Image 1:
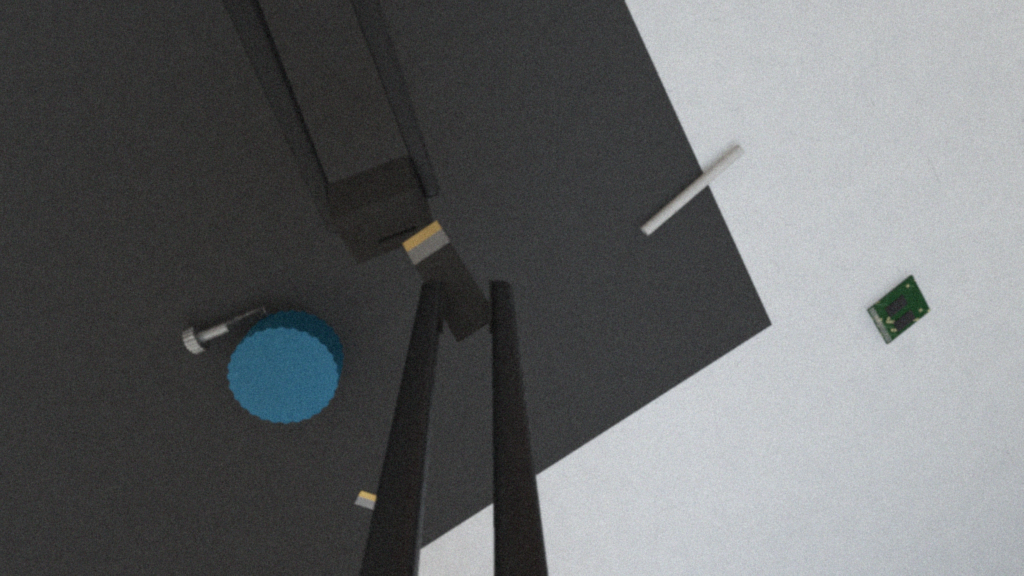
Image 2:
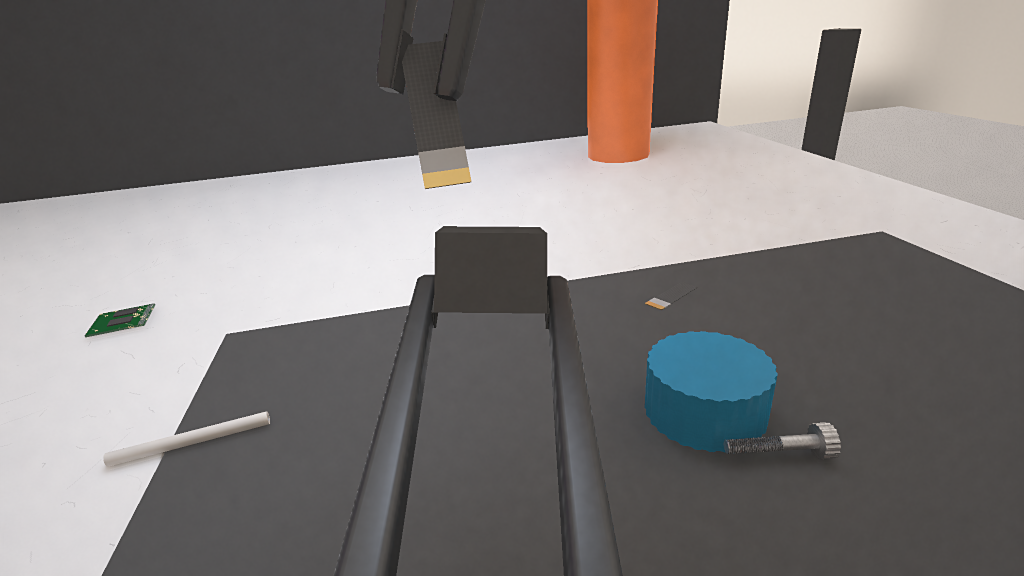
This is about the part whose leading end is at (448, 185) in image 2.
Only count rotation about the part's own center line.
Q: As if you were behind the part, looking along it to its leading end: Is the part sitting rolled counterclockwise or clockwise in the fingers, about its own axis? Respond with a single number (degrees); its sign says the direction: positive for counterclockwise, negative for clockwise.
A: 23.3
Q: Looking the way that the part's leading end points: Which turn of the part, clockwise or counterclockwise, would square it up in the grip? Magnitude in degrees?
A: 23.3° clockwise
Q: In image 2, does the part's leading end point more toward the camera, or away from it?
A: Toward
